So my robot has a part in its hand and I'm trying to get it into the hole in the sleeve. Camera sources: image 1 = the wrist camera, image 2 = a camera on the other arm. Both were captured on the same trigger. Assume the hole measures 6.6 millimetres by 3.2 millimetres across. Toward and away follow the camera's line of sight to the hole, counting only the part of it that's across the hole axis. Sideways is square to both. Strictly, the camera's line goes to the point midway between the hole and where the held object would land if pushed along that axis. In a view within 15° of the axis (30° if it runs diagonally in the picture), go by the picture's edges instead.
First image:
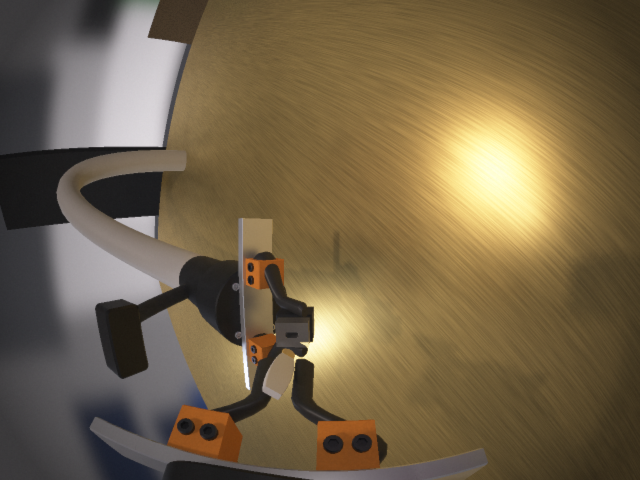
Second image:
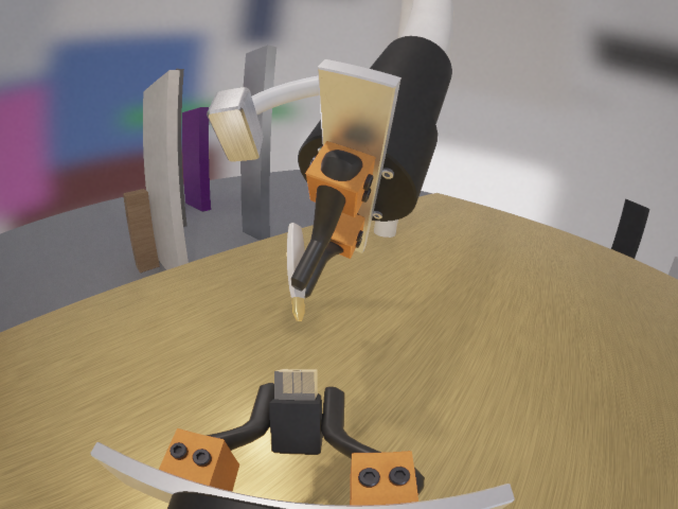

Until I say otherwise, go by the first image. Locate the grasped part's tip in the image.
x=289, y=350
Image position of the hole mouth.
x=291, y=335
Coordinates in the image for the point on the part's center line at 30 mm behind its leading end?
x=277, y=379
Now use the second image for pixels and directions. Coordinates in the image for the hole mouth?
x=297, y=370
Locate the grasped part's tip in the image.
x=299, y=320
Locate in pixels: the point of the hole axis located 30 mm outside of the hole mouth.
x=297, y=290
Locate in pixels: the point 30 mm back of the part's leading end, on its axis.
x=295, y=246
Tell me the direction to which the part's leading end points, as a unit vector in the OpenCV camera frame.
[0.09, 0.93, -0.35]
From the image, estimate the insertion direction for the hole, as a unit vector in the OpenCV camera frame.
[0.03, 0.94, -0.35]
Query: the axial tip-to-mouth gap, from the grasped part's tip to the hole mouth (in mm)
18.6 mm
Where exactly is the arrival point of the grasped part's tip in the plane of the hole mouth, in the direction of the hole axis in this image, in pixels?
x=299, y=370
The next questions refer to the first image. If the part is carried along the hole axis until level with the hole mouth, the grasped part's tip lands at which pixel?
x=295, y=336
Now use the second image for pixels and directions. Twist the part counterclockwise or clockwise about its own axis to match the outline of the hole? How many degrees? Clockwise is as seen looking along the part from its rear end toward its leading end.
Counterclockwise, 32°
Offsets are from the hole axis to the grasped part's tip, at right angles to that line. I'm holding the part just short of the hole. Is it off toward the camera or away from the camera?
It's off away from the camera.
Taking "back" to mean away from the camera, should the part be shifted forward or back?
forward
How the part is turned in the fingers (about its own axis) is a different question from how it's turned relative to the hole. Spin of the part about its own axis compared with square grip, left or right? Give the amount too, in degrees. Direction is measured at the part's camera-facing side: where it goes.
Left, 30°
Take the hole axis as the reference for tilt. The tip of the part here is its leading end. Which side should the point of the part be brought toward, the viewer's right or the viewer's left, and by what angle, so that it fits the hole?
The viewer's left, 3°
